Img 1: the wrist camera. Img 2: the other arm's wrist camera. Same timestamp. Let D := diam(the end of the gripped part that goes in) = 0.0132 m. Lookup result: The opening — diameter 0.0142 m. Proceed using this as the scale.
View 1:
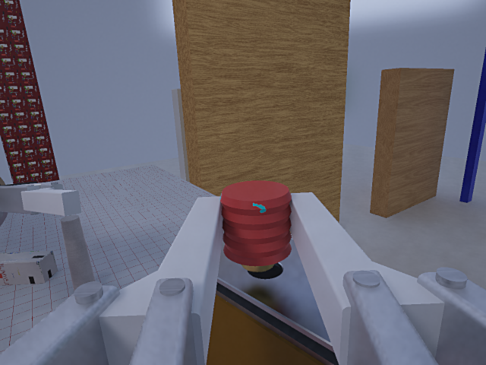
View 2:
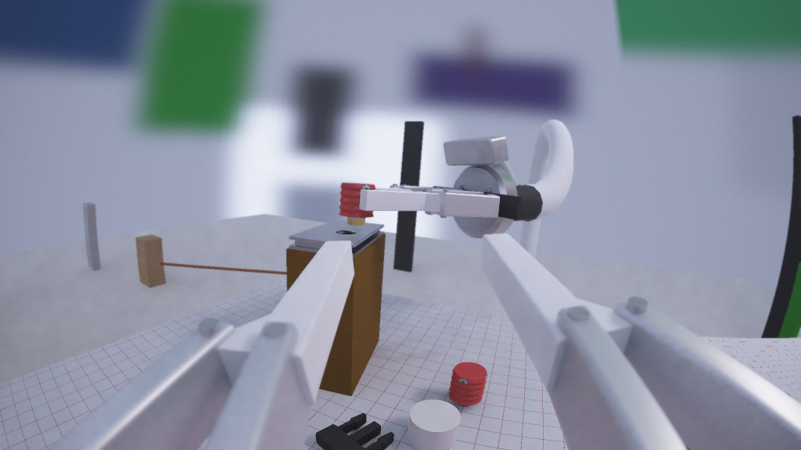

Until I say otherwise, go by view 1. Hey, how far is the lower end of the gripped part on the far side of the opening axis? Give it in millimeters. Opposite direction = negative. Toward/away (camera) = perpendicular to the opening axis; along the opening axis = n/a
-6.4
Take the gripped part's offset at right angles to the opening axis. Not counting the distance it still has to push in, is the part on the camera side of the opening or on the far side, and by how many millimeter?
On the camera side, 6.4 mm.
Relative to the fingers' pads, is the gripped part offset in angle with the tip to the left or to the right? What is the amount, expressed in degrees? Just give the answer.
0°
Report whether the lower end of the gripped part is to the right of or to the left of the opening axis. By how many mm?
left, 2.8 mm
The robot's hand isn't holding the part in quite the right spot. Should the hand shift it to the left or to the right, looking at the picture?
It should shift it to the right.
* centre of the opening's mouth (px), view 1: (265, 268)
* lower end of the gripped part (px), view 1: (257, 262)
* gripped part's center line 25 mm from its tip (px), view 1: (255, 200)
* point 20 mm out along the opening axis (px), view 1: (264, 222)
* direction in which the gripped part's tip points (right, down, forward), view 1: [0.04, 0.96, 0.28]
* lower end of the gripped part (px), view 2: (355, 223)
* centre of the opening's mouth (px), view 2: (345, 232)
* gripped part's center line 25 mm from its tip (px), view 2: (357, 188)
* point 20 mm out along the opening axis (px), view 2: (347, 204)
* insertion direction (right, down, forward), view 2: [-0.08, 0.99, 0.15]
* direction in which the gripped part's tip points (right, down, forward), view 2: [-0.08, 0.99, 0.15]
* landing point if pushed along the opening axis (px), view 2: (355, 232)
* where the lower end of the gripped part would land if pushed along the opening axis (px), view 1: (258, 277)
